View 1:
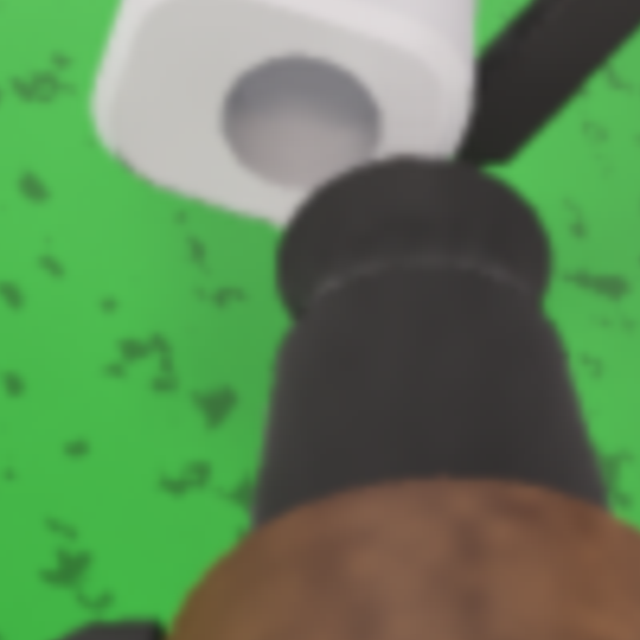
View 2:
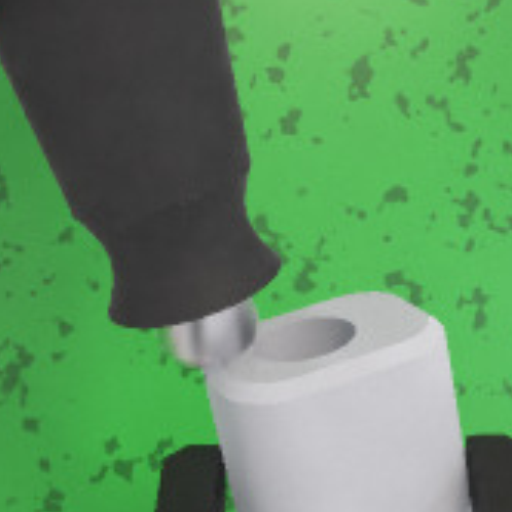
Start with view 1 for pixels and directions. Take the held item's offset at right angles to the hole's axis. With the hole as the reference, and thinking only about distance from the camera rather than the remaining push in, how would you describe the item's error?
Further from the camera than the target
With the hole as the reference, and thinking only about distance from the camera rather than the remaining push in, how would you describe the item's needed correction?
Closer to the camera
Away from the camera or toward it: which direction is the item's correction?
Toward the camera.
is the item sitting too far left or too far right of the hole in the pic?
too far right
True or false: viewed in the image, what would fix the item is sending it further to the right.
False
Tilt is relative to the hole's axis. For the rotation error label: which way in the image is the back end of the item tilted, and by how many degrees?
Right, 5°
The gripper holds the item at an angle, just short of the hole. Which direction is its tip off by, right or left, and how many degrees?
Left, 5 degrees
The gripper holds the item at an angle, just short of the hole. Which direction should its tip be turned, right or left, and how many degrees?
Right, 5 degrees
